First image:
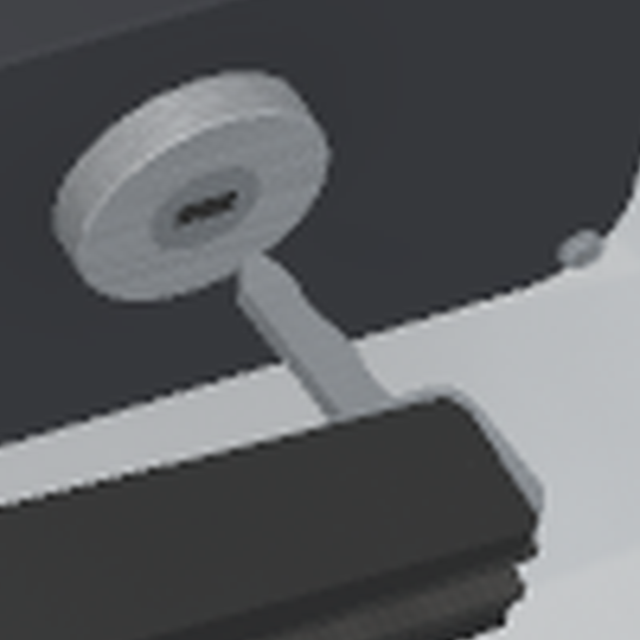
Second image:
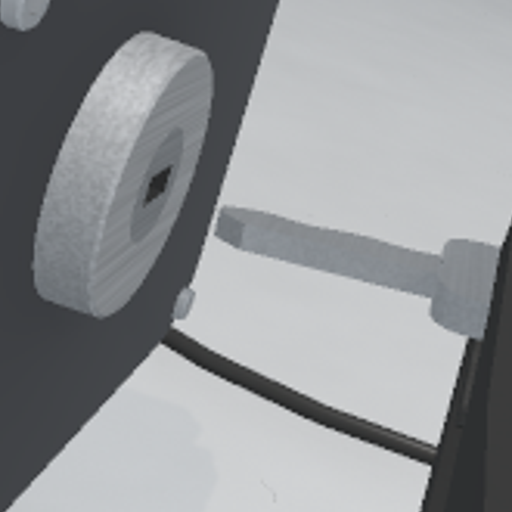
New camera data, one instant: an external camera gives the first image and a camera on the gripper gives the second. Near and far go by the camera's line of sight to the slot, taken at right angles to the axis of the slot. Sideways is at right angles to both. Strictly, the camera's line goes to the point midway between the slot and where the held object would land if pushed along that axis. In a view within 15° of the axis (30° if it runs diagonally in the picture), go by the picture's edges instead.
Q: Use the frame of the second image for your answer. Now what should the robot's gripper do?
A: Tilt the gripped key's back end 5° down in the image, pivoting on its tip. Move the gripped key 1 mm up in the image and 3 mm toward the camera. Then guide it straight in.
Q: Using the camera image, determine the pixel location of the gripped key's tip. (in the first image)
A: (249, 262)
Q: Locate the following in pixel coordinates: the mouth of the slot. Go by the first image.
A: (205, 209)
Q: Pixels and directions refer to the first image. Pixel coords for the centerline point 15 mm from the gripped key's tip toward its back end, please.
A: (330, 366)
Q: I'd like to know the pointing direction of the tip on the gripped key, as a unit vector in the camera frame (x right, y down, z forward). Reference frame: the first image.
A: [-0.38, -0.64, 0.67]
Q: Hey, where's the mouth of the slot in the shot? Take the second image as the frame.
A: (157, 185)
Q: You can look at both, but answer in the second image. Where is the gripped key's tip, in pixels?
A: (218, 220)
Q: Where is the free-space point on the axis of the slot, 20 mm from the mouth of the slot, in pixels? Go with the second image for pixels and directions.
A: (353, 254)
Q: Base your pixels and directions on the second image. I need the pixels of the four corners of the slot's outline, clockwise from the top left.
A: (150, 177), (172, 162), (164, 191), (141, 208)
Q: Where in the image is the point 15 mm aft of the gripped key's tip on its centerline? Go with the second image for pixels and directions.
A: (366, 258)
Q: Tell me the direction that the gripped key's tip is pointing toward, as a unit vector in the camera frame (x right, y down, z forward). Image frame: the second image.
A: [-0.96, -0.26, -0.09]
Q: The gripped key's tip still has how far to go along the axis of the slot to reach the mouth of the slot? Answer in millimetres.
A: 6 mm
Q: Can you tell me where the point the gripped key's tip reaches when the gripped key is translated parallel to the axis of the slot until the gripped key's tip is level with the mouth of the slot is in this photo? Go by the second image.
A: (158, 199)
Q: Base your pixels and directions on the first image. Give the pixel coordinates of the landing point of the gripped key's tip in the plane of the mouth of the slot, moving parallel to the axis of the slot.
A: (219, 217)
